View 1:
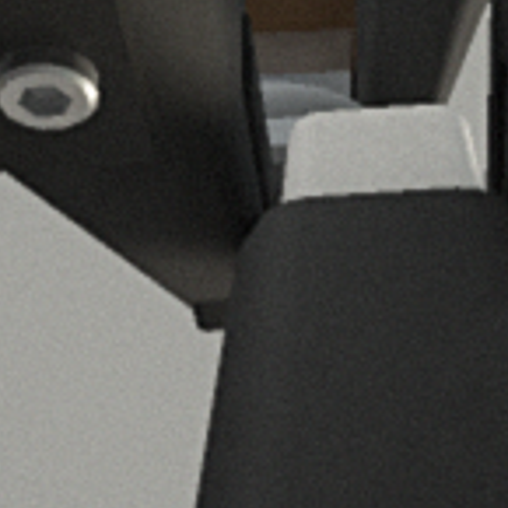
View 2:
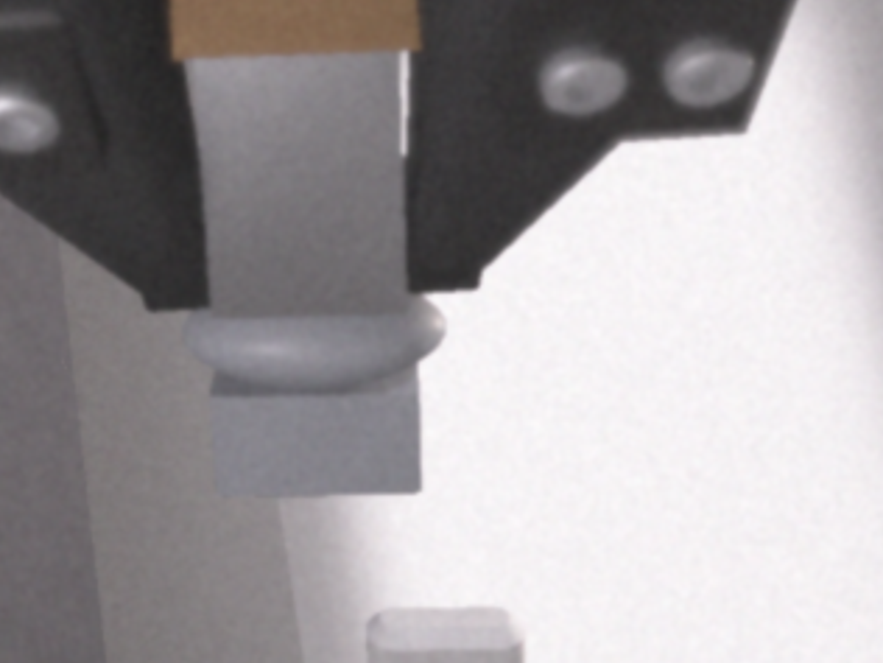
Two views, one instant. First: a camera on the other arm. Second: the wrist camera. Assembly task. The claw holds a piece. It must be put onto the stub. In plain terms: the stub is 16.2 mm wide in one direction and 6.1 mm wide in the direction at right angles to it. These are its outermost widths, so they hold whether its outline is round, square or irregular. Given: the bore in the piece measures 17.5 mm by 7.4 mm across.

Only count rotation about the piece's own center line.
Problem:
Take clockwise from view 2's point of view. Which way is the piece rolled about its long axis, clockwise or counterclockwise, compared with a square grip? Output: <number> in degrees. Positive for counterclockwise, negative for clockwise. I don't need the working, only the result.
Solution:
-3
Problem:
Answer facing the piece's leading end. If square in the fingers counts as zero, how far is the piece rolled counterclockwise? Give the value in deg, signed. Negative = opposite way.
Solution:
3
